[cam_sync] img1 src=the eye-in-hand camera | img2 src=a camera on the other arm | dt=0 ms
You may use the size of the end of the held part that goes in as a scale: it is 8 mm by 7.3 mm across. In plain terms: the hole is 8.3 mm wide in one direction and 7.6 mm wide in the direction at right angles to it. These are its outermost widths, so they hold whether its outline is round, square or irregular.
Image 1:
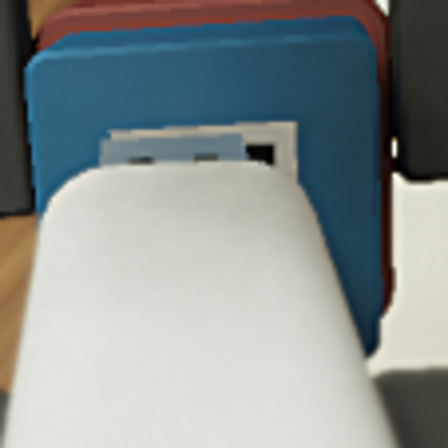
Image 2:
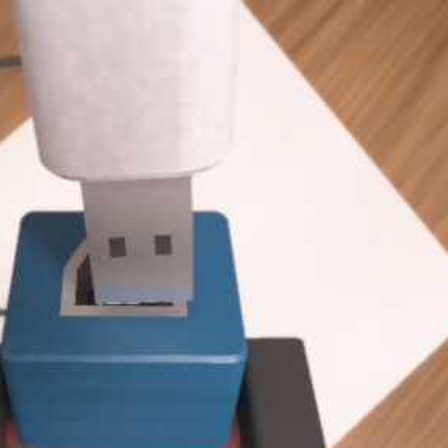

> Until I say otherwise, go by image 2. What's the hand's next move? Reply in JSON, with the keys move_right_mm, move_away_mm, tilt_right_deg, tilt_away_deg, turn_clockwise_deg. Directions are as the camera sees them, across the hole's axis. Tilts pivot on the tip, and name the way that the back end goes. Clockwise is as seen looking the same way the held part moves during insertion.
{"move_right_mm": -1.8, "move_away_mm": 1.0, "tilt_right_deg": 5, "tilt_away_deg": -6, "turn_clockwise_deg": -1}
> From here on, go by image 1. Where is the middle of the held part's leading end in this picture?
(173, 197)
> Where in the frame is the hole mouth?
(206, 212)
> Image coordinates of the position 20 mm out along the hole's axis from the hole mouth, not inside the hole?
(186, 289)
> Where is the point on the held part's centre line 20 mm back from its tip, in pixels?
(183, 313)
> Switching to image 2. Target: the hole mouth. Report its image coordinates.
(123, 275)
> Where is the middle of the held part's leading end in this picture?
(144, 277)
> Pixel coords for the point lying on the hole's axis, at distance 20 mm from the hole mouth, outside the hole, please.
(125, 46)
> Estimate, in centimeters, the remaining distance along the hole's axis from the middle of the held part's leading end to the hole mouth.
0.1 cm
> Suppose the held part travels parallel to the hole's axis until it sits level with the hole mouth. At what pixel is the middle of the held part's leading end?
(144, 284)
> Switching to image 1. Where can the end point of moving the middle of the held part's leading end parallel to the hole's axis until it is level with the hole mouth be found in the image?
(174, 195)
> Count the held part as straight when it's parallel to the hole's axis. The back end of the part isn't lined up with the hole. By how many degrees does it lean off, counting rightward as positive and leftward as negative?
+5°
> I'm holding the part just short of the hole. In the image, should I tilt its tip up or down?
Down
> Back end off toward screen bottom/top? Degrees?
Toward screen bottom, 6°
